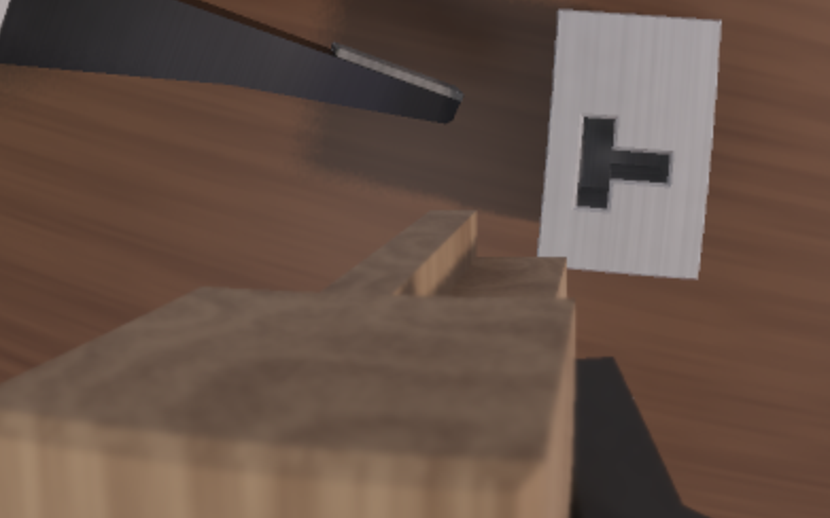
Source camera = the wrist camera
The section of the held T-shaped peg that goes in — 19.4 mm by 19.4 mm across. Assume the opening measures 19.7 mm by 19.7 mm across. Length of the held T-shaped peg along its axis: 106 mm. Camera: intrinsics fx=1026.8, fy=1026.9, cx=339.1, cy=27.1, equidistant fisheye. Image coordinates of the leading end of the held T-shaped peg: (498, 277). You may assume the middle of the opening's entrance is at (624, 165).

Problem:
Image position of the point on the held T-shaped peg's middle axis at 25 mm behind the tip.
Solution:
(475, 318)
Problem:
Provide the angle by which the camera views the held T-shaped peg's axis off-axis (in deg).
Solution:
12.9
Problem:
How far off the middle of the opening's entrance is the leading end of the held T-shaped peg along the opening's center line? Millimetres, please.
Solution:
Can't tell exactly from nearly end-on: roughly 68 to 91 mm. A look from the side would help.
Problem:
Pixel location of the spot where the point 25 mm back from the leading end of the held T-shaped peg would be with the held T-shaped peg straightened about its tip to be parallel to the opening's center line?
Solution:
(475, 317)
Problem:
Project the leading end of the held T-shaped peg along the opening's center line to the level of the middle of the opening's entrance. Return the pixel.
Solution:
(539, 206)
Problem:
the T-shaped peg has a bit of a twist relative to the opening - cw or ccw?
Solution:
ccw
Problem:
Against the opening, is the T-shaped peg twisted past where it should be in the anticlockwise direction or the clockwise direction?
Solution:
anticlockwise
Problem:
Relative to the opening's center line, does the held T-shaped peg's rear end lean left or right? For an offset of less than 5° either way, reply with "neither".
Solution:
neither
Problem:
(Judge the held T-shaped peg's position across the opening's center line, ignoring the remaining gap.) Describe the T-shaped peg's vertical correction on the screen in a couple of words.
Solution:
Move it up
